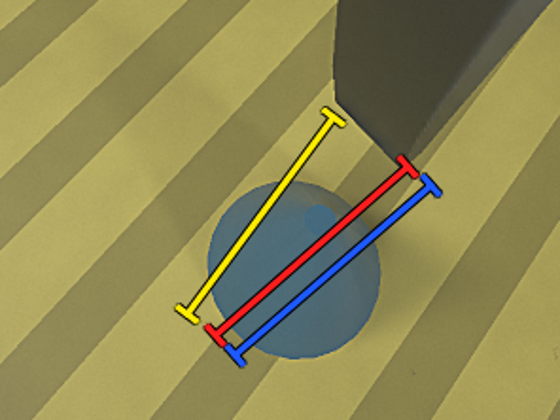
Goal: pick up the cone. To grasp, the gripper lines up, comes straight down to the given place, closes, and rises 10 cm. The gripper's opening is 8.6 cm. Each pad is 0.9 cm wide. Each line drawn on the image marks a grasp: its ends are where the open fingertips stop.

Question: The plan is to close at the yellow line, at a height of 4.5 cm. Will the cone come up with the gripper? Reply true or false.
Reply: false
